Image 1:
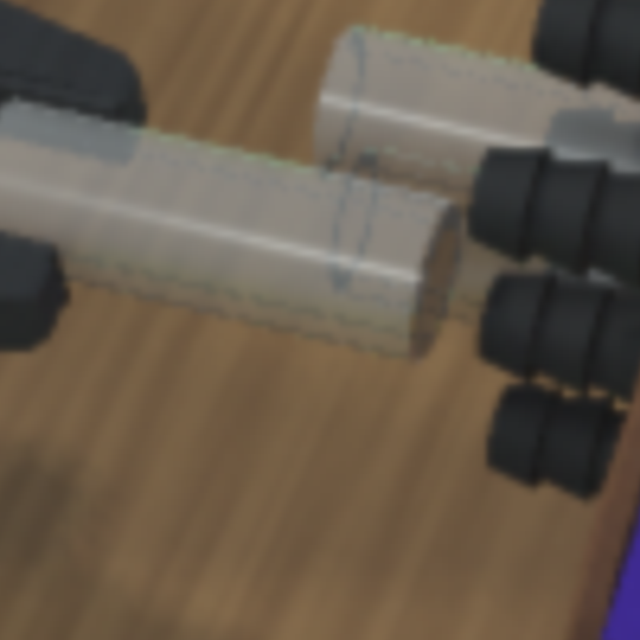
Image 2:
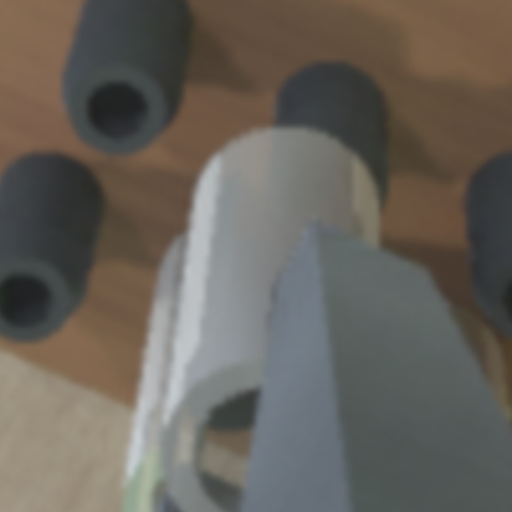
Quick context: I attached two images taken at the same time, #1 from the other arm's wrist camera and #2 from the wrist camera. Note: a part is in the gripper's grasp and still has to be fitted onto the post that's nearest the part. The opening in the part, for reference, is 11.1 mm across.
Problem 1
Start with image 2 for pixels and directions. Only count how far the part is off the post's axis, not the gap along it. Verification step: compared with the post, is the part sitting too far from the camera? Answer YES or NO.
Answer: NO
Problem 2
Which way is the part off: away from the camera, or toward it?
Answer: toward
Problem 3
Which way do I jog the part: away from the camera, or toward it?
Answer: away
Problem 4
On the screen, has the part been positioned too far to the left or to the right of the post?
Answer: It has been positioned too far to the left.
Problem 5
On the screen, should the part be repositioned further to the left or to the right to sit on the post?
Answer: It should be repositioned further to the right.
